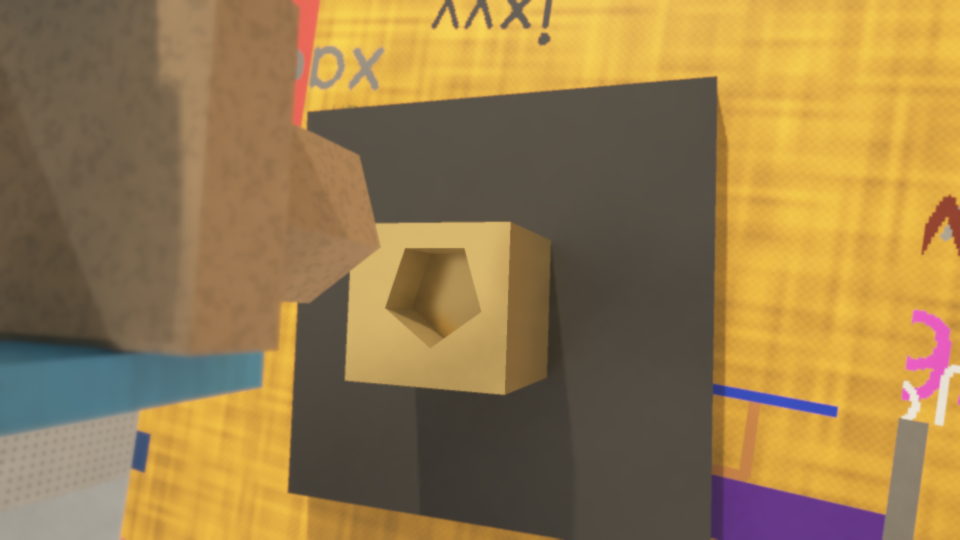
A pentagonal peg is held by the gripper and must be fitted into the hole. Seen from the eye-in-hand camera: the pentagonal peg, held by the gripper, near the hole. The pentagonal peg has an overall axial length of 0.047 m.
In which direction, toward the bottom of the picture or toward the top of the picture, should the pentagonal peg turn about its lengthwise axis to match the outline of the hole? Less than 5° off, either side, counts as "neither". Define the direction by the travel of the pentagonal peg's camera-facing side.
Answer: neither
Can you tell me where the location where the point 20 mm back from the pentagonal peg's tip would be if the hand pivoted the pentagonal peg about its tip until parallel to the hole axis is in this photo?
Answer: (231, 203)
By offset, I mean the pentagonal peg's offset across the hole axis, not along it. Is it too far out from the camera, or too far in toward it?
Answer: Too far in toward the camera, 8.4 mm.
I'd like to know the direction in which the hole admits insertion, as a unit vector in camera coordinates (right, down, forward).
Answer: [0.35, 0.07, 0.93]
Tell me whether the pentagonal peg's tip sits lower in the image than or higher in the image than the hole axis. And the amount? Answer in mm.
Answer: higher, 11.3 mm
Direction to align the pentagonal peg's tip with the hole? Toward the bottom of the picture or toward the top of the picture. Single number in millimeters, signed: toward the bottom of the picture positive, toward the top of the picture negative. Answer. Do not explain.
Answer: 11.3
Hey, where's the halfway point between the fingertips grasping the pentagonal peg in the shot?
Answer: (206, 190)
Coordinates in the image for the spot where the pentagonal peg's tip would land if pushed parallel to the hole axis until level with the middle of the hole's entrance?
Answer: (465, 256)
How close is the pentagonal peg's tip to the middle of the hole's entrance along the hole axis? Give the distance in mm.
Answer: 72.3 mm
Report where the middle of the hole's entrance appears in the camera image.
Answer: (432, 292)
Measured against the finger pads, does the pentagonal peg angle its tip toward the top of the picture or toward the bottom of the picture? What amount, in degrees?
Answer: down, 2°
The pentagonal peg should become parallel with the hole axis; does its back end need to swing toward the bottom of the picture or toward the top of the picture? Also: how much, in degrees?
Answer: down, 1°
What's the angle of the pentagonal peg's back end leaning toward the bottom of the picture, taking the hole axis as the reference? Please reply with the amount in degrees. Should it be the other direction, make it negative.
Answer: -1
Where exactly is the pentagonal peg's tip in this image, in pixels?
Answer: (313, 222)
